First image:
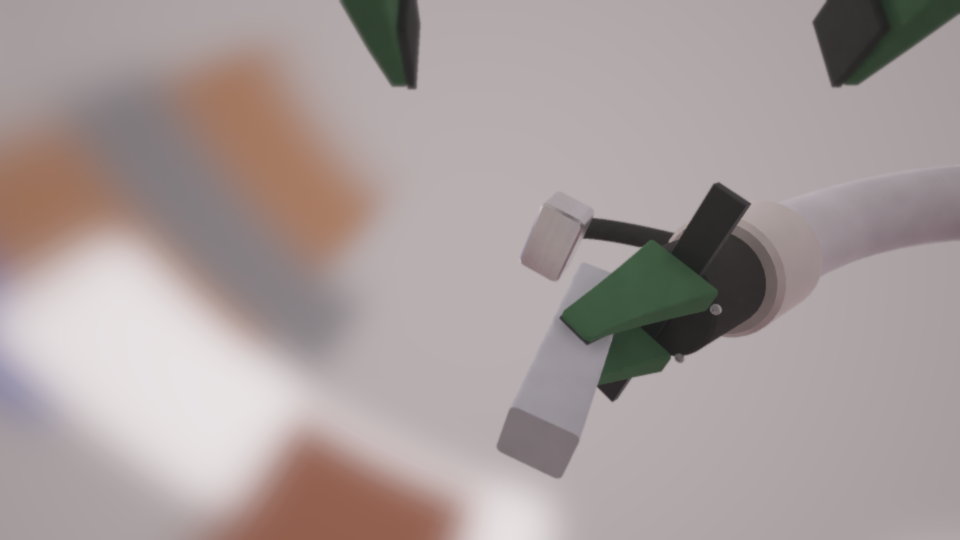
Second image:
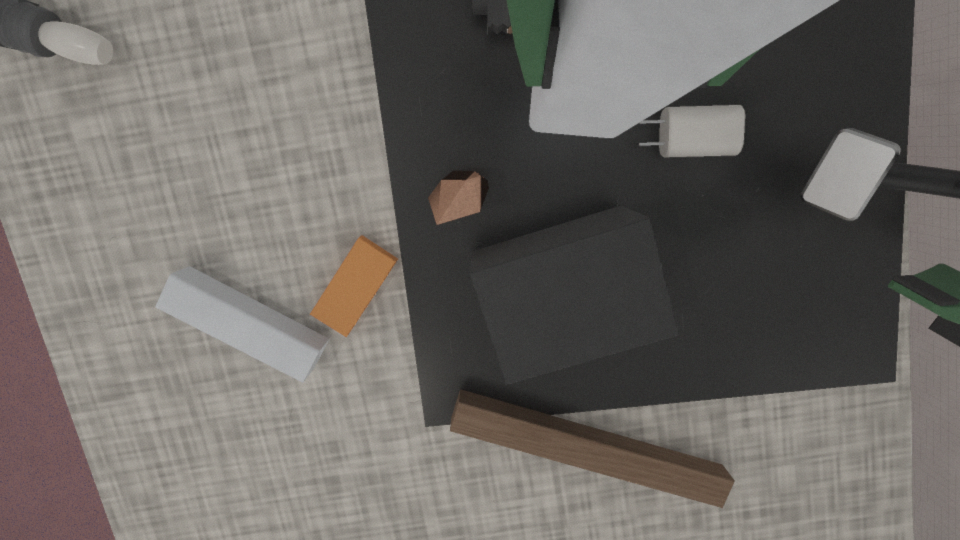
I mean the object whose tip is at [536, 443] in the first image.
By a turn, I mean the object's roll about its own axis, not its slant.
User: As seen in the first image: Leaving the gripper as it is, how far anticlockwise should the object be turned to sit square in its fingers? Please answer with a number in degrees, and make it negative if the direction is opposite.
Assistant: -5
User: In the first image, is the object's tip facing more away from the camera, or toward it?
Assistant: Toward
